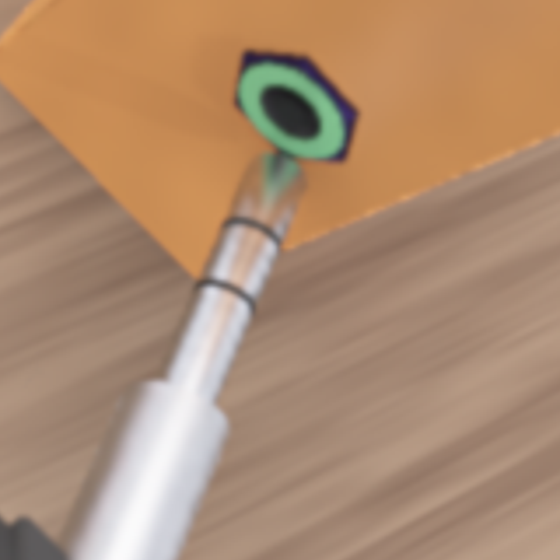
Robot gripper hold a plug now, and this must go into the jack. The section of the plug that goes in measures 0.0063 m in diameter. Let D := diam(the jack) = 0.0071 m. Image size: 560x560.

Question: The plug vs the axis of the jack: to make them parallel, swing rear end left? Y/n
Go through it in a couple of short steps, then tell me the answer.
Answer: Tip at (280, 167)
30 mm back along its center line: (175, 414)
If it were straight, that would be at (114, 385)
The difference has a component of 65.8 px right
At about 10.64 px/mm, that's 65.8 / 10.64 = 6.2 mm
Its rear end leans asin(6.2 / 30) = 12° that way, so its tip points left
=> yes

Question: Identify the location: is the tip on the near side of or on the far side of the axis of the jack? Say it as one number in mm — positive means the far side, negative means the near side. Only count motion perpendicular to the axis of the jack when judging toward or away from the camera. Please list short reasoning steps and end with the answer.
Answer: Tip at (280, 167), jack at (290, 112)
Gap along the axis ≈ 0.8 mm
Pushed straight in, it lands at (285, 161)
Its miss has a component of 41.8 px to the far side
Scale that way ≈ 5.94 px/mm
Offset = 41.8 / 5.94 = 7.0 mm
=> +7.0

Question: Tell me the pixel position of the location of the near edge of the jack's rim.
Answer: (304, 94)

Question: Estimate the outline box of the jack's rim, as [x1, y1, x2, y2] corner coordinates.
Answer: [259, 83, 322, 140]

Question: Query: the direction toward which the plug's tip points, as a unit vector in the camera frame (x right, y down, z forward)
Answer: [0.37, -0.86, 0.36]

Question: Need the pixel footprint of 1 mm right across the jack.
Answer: 10.4
